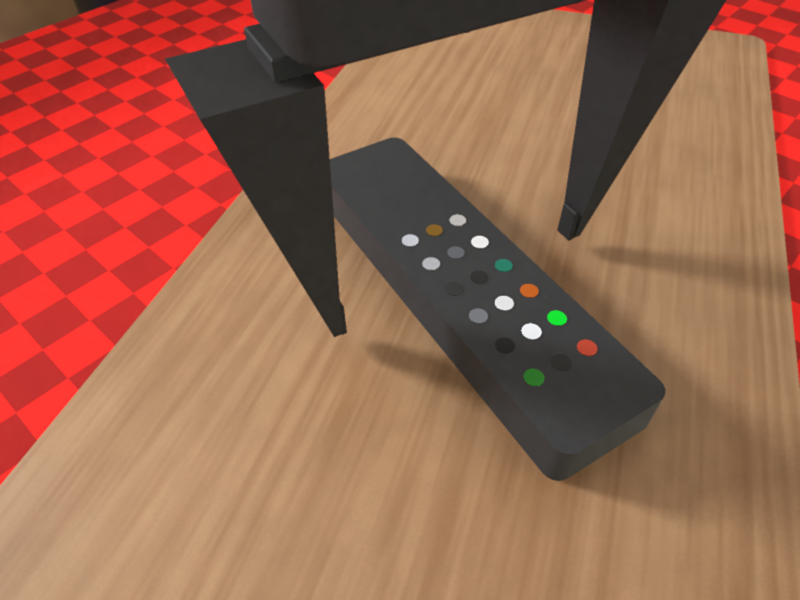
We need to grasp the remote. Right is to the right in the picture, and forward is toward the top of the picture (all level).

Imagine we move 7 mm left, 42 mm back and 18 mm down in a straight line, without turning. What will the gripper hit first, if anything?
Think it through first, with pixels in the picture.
Path of the gripper's tip: [459, 278] to [447, 387]
Height above the table: 7 mm to -10 mm
After 19 mm, a finger hits the table at [555, 271].
Answer: The table
